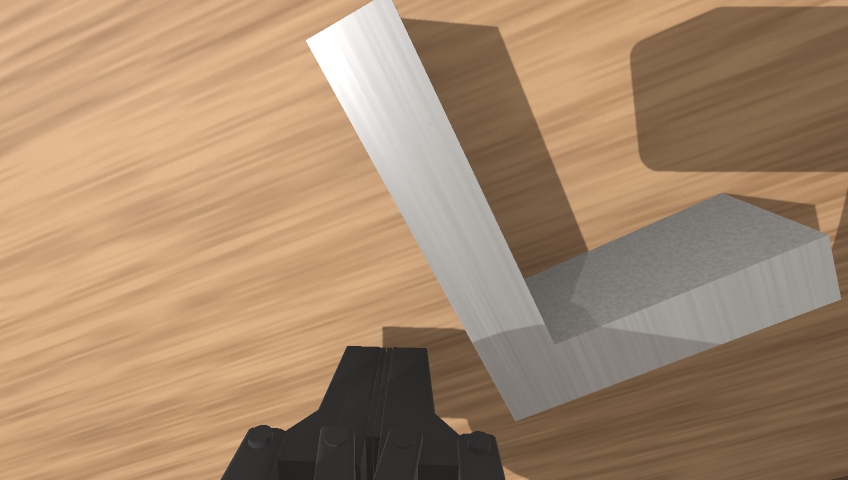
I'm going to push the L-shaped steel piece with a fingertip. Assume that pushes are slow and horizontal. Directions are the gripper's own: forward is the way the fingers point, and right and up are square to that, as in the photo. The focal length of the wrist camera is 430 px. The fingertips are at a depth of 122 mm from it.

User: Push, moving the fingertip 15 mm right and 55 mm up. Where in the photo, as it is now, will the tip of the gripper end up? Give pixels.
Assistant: [449, 194]

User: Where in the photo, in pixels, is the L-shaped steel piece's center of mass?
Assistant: [536, 246]

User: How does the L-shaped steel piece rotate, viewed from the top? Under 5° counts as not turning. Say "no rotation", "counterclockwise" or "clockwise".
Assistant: clockwise
